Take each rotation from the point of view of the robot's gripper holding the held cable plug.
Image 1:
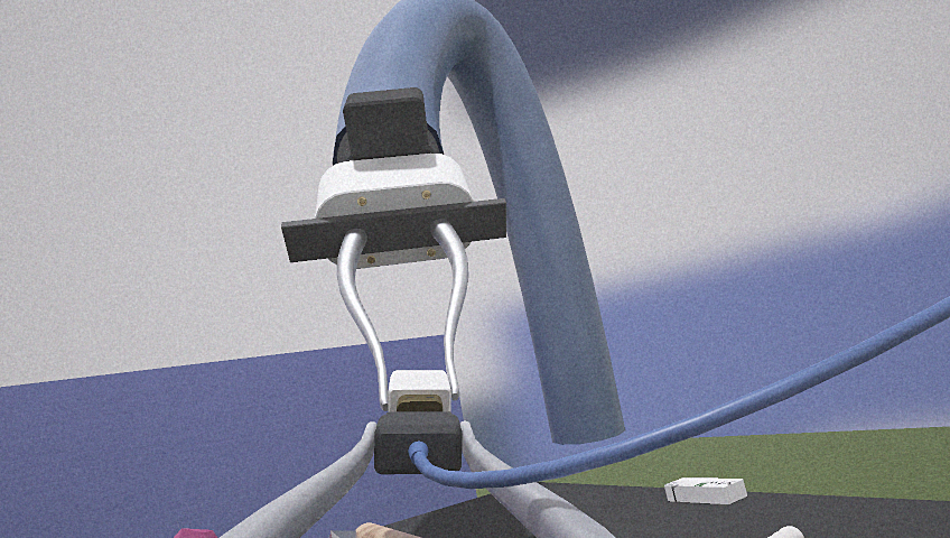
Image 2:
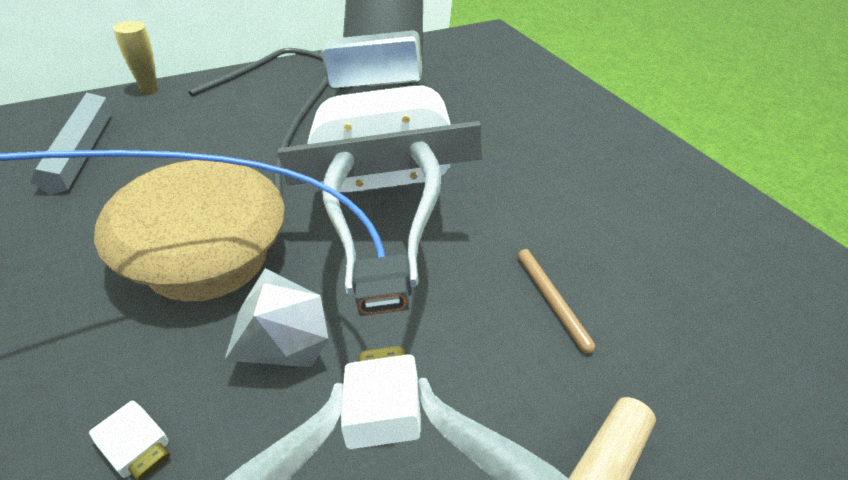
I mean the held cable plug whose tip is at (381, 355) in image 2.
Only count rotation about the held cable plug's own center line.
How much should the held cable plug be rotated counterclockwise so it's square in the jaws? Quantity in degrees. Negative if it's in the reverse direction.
-8

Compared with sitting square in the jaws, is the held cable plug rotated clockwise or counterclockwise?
counterclockwise
